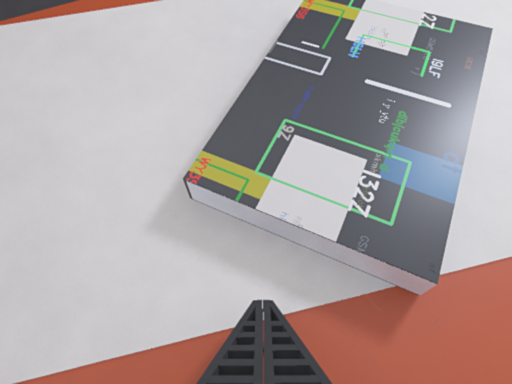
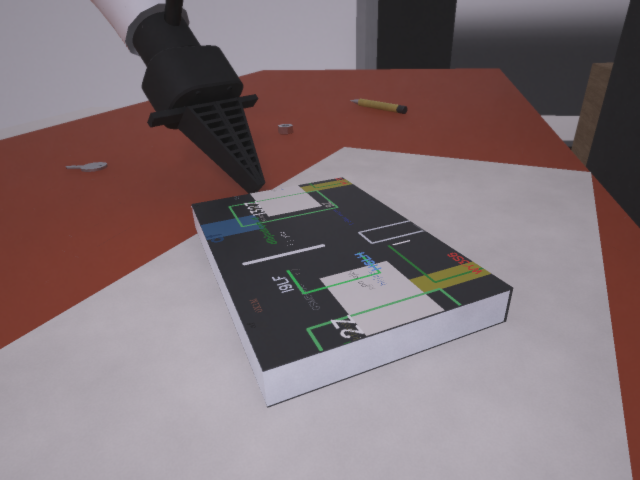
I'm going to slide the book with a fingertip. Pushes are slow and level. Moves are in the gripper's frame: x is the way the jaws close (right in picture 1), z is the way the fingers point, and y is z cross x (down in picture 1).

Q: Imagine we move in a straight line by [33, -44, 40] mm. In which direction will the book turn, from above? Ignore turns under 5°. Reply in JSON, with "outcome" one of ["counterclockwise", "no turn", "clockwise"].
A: {"outcome": "no turn"}

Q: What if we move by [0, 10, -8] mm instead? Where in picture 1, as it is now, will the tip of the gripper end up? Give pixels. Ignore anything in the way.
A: [263, 350]

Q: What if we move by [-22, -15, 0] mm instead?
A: [212, 286]
